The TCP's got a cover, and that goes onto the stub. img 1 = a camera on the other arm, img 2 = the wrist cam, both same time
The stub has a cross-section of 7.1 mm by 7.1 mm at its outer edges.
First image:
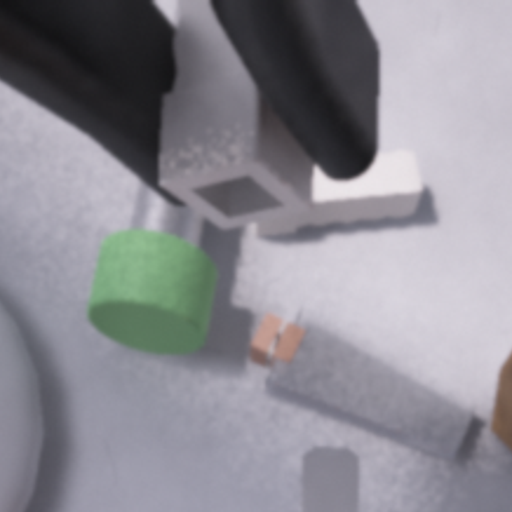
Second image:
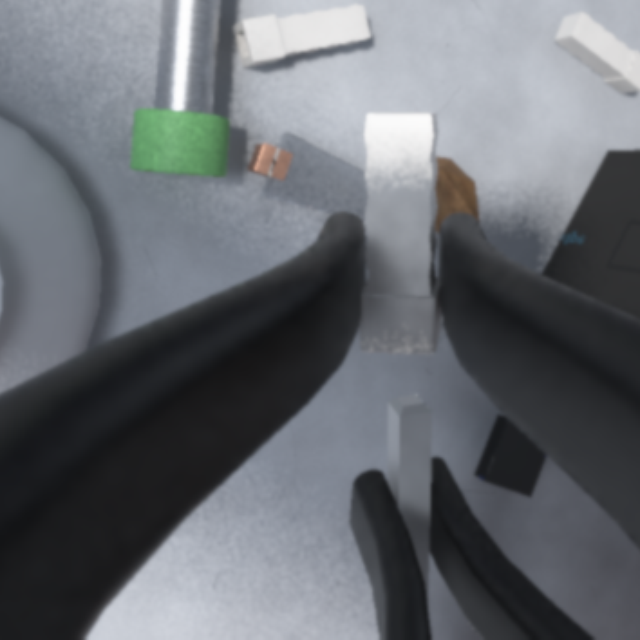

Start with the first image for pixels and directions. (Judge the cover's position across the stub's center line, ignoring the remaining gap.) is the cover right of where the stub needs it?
no
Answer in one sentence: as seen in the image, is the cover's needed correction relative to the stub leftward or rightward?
Its needed correction is rightward.
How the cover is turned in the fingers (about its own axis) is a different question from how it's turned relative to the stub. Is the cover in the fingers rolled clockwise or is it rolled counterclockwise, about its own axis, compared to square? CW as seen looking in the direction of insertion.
Clockwise
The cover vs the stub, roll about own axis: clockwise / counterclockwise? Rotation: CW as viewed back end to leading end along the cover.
Clockwise
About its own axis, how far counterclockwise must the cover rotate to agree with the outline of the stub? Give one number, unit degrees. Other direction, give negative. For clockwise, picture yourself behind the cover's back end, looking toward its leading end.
28
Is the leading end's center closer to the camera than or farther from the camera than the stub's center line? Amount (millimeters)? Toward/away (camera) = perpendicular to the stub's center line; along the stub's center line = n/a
21.8 mm closer
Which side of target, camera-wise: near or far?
Near.
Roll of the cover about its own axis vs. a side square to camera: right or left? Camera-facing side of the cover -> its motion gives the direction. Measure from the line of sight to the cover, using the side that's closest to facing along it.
Left
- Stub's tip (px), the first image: [330, 449]
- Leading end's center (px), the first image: [238, 197]
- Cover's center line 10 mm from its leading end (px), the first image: [240, 108]
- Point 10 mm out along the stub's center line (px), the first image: [332, 373]
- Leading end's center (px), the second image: [401, 340]
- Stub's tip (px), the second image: [409, 400]
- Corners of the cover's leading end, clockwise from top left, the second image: [372, 327], [441, 330], [435, 355], [359, 352]
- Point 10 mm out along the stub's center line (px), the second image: [410, 354]
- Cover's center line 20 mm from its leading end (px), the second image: [402, 224]
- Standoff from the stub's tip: 23.0 mm
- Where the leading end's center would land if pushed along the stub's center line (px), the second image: [400, 464]
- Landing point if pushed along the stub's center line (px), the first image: [233, 410]
